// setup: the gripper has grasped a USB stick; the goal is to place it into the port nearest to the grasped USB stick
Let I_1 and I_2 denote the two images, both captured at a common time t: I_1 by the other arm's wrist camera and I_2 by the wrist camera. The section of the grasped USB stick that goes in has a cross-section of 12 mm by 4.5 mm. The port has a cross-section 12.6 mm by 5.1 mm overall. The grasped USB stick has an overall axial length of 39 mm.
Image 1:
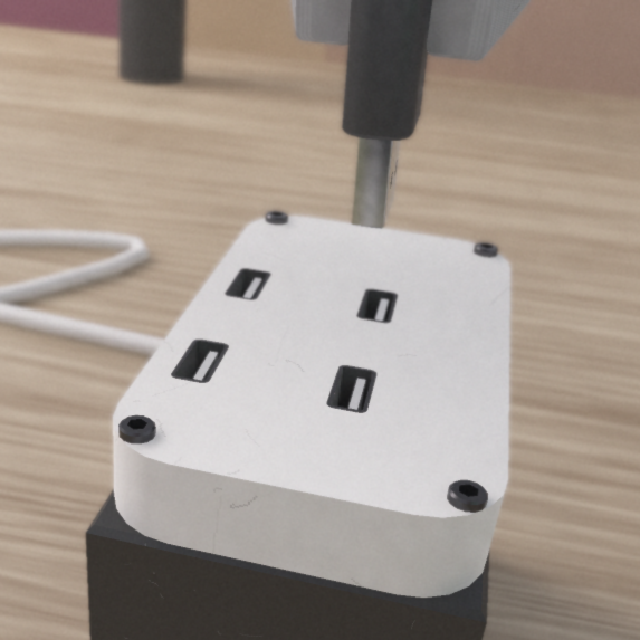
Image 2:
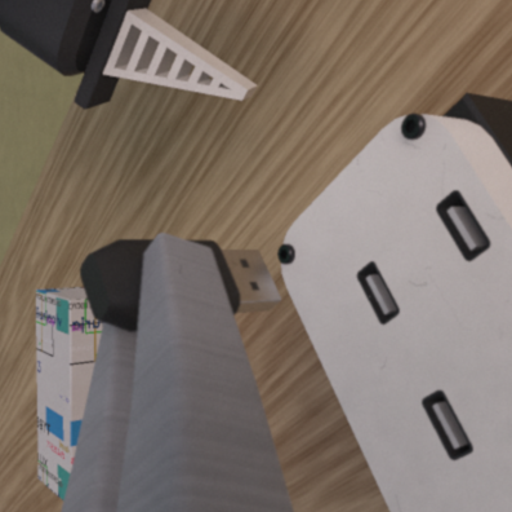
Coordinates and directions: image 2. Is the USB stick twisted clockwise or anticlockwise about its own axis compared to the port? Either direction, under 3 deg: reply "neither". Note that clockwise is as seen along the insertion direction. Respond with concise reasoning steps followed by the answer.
Across its tip, its midline runs from [253, 255] to [276, 305]
Matched to the port, that would run from [253, 255] to [276, 305]
So it's rolled about 0°
=> neither
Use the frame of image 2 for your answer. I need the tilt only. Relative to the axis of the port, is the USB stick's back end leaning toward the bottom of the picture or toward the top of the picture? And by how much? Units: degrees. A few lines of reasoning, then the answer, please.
Tip at [264, 280]
30 mm back along its center line: [138, 284]
If it were straight, that would be at [135, 288]
The difference has a component of 3.0 px toward the top of the picture
At about 5.7 px/mm, that's 3.0 / 5.7 = 0.5 mm
Its back end leans asin(0.5 / 30) = 1° that way, so its tip points toward the bottom of the picture
=> 1 deg up
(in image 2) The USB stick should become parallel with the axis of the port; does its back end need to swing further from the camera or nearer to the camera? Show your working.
If it were straight, the USB stick would be seen about 49° from end-on
It's seen about 47° from end-on
Its back end leans 49 - 47 = 2° nearer to the camera, so its tip points further from the camera
=> Further
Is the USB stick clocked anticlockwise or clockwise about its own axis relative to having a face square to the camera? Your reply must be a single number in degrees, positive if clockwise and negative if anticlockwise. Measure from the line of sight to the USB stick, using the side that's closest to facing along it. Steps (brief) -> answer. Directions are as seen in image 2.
Across its tip, its midline runs from [253, 255] to [276, 305]
Square to the camera, that would run from [263, 250] to [265, 309]
So it's rolled about 31° anticlockwise
=> -31
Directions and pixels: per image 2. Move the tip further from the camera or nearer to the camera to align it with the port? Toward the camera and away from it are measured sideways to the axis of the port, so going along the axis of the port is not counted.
Nearer
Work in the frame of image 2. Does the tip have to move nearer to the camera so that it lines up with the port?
Yes
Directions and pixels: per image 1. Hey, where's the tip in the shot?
[372, 212]
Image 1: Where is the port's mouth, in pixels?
[352, 388]
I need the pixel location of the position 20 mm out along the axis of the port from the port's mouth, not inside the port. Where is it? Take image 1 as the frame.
[369, 273]
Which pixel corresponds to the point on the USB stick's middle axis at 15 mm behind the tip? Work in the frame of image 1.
[384, 101]
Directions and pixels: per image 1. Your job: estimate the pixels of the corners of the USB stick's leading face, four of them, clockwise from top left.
[362, 197], [394, 200], [383, 229], [350, 225]
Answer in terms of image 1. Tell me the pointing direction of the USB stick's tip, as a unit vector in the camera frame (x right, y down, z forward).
[-0.03, 0.85, 0.52]
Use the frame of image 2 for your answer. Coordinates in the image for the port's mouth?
[377, 292]
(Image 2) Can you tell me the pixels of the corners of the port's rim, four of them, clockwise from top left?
[358, 275], [372, 263], [398, 311], [382, 322]
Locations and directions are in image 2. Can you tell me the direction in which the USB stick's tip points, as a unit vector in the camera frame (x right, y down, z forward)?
[0.80, -0.05, 0.59]
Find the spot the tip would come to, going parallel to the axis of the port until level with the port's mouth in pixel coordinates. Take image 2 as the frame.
[368, 273]
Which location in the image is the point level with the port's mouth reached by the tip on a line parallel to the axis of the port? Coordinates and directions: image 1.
[345, 403]
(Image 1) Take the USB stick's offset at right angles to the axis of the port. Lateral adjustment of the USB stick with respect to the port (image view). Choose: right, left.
Right
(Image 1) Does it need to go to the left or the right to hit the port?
right
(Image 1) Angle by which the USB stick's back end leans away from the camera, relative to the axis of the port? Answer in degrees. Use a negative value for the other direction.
0
